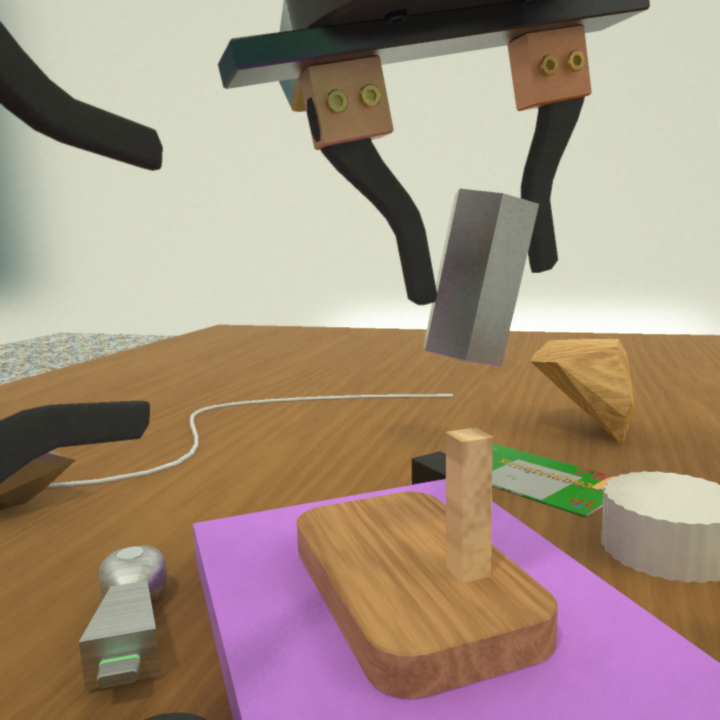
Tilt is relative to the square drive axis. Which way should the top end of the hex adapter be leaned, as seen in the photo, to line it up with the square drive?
Left
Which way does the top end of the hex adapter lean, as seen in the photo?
Right
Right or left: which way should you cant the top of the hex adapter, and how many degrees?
Left, 12 degrees
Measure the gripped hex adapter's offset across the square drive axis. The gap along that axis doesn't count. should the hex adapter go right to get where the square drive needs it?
yes
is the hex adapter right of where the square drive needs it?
no
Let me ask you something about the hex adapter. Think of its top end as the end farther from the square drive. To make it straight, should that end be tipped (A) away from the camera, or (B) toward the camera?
B
